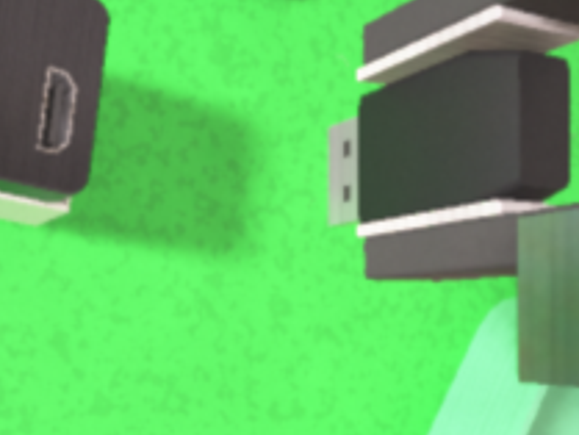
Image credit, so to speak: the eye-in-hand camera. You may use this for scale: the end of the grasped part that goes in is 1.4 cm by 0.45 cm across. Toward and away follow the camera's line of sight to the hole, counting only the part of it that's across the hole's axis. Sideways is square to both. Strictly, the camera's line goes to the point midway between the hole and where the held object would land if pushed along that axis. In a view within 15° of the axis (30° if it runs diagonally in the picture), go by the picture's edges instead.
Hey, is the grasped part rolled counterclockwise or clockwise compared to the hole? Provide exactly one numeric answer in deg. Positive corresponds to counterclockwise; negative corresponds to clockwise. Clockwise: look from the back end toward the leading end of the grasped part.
8
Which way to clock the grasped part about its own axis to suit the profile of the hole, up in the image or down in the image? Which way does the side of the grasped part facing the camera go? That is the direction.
up
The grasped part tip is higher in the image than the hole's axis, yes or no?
no
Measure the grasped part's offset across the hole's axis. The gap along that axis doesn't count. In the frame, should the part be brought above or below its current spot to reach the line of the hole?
Above
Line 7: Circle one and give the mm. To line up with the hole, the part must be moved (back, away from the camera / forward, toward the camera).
Forward, toward the camera, 16.2 mm
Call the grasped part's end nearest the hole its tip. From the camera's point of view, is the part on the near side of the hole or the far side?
The far side.
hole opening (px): (57, 111)
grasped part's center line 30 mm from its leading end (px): (528, 125)
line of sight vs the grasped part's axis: 41 deg
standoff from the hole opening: 43.5 mm
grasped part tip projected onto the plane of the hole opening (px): (192, 219)
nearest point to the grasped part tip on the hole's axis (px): (165, 21)
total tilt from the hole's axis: 0 deg
